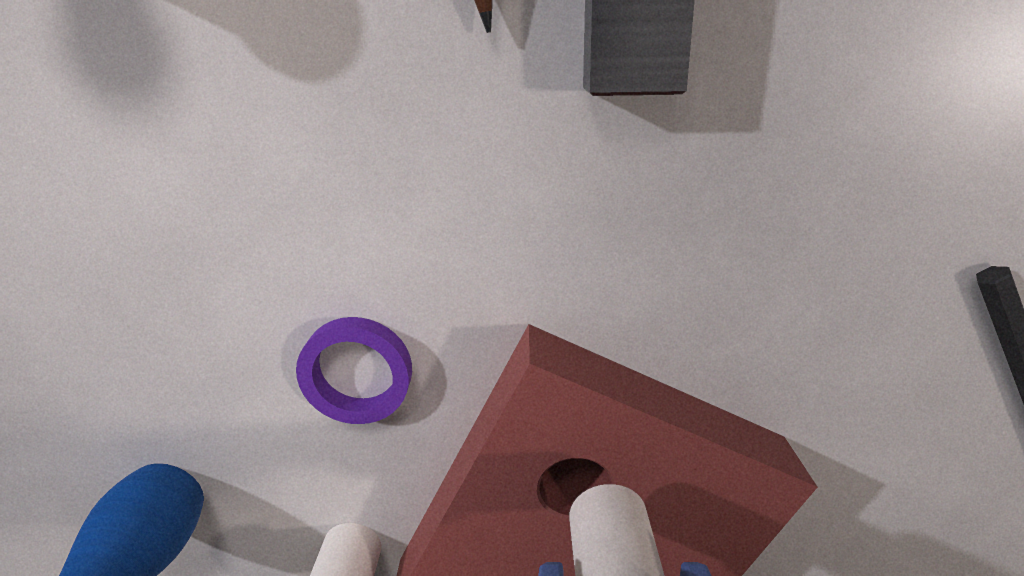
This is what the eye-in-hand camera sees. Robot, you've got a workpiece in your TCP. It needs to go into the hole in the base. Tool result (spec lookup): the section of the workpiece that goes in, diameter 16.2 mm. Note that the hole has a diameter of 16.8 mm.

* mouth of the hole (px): (575, 489)
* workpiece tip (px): (607, 515)
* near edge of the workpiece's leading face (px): (603, 484)
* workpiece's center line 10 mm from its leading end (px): (614, 551)
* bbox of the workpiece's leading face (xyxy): [569, 484, 645, 545]
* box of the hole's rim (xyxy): [539, 460, 611, 517]
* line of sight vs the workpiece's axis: 42°
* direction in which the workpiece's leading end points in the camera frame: [0.00, -0.36, 0.93]
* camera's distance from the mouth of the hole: 14.7 cm
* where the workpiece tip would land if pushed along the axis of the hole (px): (600, 476)
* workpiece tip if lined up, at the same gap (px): (580, 529)

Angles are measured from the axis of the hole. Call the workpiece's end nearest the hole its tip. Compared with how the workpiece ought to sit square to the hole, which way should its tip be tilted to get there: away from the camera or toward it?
Toward it

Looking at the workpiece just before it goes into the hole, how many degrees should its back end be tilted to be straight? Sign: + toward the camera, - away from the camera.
-2°

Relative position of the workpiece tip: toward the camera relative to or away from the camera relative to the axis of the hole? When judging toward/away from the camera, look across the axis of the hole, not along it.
toward

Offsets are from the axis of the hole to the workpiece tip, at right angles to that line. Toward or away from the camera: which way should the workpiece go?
Away from the camera
